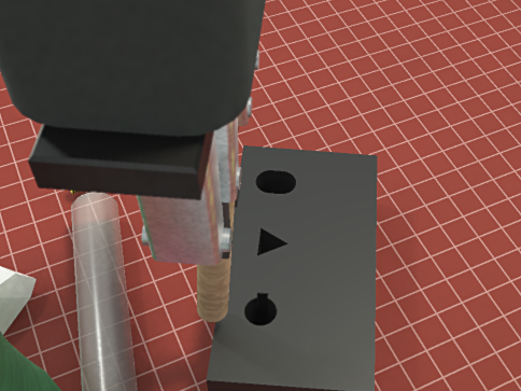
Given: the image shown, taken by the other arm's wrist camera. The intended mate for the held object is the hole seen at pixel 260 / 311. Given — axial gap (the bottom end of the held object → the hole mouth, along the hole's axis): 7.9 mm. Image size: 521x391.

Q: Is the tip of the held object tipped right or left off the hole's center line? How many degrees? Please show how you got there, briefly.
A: Tip at (212, 308)
20 mm back along its center line: (213, 270)
If it were straight, that would be at (208, 270)
The difference has a component of 5.7 px right
At about 3.88 px/mm, that's 5.7 / 3.88 = 1.5 mm
Its upper end leans asin(1.5 / 20) = 4° that way, so its tip points left
Answer: 4° left

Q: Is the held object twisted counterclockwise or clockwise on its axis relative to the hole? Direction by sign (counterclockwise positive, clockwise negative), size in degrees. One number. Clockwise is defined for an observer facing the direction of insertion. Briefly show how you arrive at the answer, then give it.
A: Across its tip, its midline runs from (197, 306) to (227, 310)
Matched to the hole, that would run from (197, 306) to (227, 310)
So it's rolled about 0°
Answer: 0

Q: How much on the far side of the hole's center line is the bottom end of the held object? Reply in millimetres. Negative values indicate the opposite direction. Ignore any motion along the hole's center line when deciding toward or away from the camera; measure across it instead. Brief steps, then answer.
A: Tip at (212, 308), hole at (260, 311)
Gap along the axis ≈ 7.9 mm
Pushed straight in, it lands at (214, 322)
Its miss has a component of 7.0 px closer to the camera
Scale that way ≈ 3.05 px/mm
Offset = 7.0 / 3.05 = 2.3 mm
Answer: -2.3

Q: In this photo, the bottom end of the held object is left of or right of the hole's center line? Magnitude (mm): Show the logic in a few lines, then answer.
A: Tip at (212, 308), hole at (260, 311)
Gap along the axis ≈ 7.9 mm
Pushed straight in, it lands at (214, 322)
Its miss has a component of 47.1 px left
Scale that way ≈ 3.46 px/mm
Offset = 47.1 / 3.46 = 13.6 mm
Answer: 13.6 mm left

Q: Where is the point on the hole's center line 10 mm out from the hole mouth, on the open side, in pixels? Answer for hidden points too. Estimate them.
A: (260, 293)

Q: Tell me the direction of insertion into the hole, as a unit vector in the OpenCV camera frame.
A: [-0.05, 0.62, 0.78]

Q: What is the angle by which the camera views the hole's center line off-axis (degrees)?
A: 29

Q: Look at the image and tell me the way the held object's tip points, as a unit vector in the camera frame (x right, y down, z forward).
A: [-0.12, 0.61, 0.78]
